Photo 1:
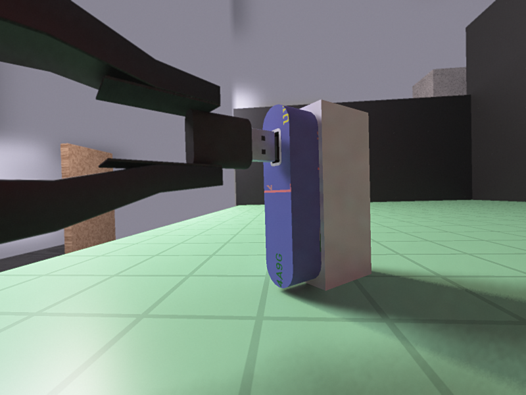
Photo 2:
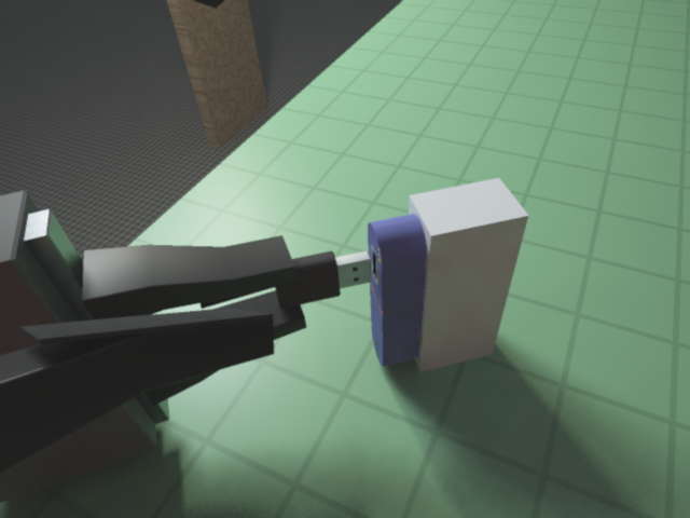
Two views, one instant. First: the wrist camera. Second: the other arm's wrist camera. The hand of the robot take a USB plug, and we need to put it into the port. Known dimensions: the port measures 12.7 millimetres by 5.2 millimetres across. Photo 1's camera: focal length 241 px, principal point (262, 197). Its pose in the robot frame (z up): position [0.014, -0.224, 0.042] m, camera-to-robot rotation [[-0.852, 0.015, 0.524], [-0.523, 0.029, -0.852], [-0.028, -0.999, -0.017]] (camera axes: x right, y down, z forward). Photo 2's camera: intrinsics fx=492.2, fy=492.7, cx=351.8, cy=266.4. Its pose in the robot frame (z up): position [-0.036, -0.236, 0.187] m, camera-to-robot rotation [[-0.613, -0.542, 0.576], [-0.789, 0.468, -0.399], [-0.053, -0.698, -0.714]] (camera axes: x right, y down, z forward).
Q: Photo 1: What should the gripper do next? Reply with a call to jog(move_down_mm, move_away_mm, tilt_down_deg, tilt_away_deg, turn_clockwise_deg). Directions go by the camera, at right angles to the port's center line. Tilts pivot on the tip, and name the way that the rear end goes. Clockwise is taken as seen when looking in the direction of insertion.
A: jog(0.0, 0.1, 0, 0, 0)
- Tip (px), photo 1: (271, 147)
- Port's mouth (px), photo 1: (275, 147)
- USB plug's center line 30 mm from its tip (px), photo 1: (200, 139)
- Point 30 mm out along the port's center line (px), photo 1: (206, 140)
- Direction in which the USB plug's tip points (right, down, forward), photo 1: [0.83, -0.03, 0.56]
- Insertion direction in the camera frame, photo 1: [0.83, -0.03, 0.56]
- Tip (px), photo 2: (369, 266)
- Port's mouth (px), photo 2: (374, 265)
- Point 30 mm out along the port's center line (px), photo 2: (292, 283)
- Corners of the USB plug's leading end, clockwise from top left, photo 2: (367, 250), (370, 259), (371, 282), (368, 273)
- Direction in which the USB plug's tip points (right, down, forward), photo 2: [0.97, -0.21, 0.13]
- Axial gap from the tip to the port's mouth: 2.0 mm
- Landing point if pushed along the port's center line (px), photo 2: (374, 265)
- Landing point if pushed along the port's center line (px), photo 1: (275, 147)
